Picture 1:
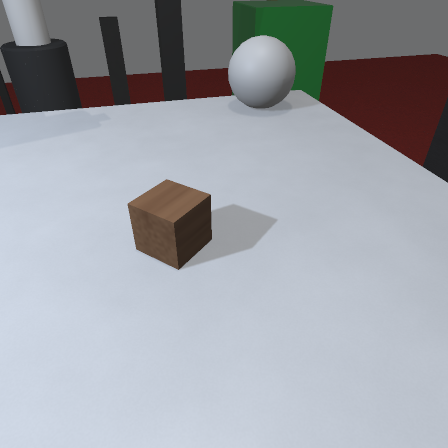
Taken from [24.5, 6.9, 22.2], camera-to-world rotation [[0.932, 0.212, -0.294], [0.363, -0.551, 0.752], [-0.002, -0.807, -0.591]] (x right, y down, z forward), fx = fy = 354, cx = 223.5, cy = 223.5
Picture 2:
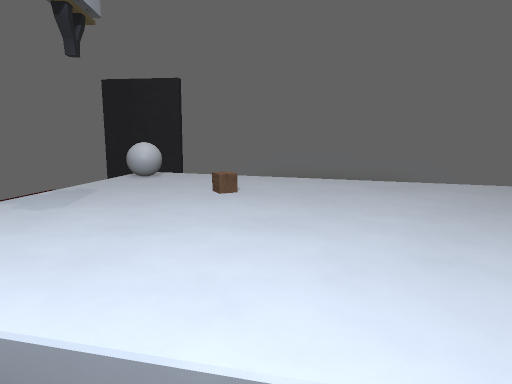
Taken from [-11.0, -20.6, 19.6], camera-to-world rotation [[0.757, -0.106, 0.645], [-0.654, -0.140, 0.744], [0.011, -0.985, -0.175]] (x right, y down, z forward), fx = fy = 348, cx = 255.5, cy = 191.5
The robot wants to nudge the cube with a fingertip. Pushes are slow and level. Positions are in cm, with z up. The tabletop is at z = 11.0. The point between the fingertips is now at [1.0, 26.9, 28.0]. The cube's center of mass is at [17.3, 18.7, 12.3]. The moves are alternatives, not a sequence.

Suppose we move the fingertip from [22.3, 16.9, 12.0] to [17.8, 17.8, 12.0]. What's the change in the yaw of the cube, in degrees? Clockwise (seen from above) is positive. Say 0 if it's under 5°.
23

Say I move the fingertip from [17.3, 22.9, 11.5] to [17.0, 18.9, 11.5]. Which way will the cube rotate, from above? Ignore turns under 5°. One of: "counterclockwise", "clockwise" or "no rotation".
counterclockwise

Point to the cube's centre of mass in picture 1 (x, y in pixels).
[172, 222]

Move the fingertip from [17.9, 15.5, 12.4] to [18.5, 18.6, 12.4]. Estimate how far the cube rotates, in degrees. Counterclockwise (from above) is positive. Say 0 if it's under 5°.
60

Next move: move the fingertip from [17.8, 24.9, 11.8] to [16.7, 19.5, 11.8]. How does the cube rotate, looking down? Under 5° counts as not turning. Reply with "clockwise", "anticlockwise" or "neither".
anticlockwise

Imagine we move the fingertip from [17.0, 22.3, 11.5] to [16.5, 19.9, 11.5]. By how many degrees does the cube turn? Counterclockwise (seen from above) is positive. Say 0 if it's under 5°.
44
